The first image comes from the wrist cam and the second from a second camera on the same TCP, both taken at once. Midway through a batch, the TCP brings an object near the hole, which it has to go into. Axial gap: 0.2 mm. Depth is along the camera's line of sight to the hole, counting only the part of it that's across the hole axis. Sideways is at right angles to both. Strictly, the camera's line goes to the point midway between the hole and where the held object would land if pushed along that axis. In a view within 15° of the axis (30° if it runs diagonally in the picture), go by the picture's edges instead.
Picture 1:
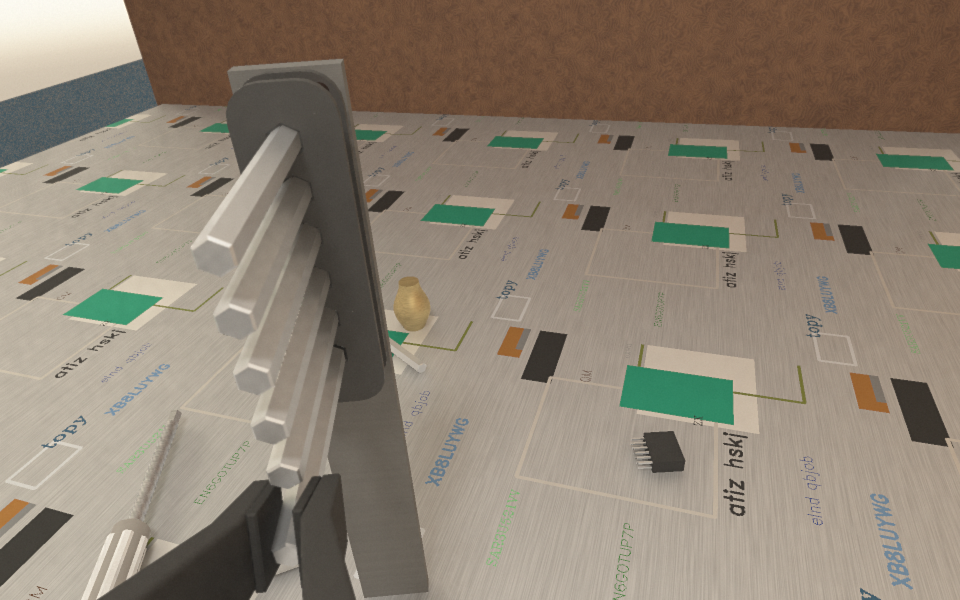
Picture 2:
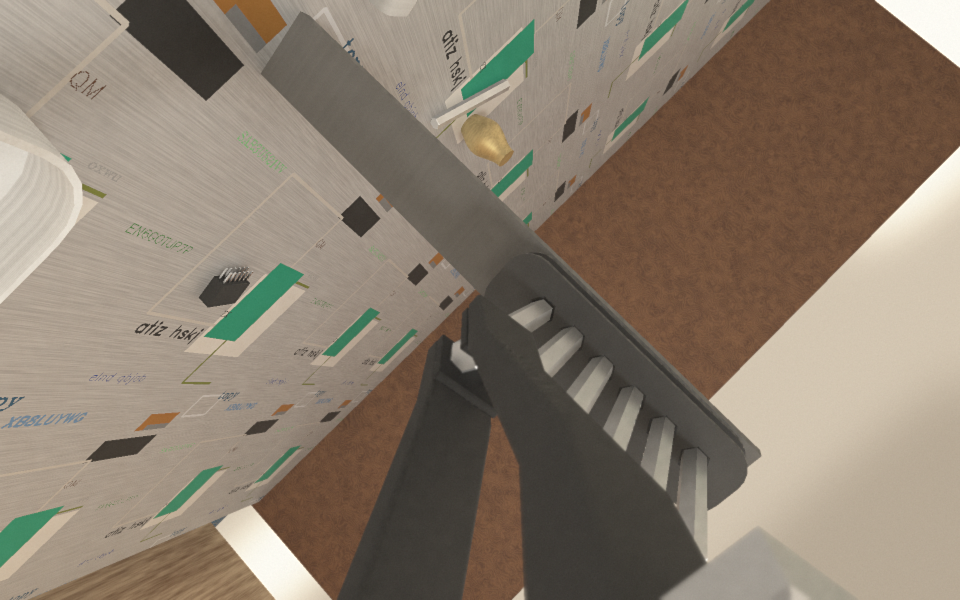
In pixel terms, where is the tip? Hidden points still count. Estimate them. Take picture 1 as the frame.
[333, 355]
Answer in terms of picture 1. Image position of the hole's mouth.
[332, 355]
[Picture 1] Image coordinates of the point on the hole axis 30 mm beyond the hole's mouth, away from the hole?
[318, 422]
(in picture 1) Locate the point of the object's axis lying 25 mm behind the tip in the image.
[321, 409]
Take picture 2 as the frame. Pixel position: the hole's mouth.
[541, 310]
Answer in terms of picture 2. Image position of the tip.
[541, 310]
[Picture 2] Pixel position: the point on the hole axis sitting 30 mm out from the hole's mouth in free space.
[515, 325]
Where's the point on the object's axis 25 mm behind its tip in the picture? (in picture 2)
[520, 323]
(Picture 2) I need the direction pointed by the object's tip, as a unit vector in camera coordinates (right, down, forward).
[0.33, -0.13, 0.93]
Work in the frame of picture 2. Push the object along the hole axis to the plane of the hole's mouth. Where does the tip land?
[541, 310]
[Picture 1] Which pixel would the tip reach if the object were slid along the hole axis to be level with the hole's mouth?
[333, 355]
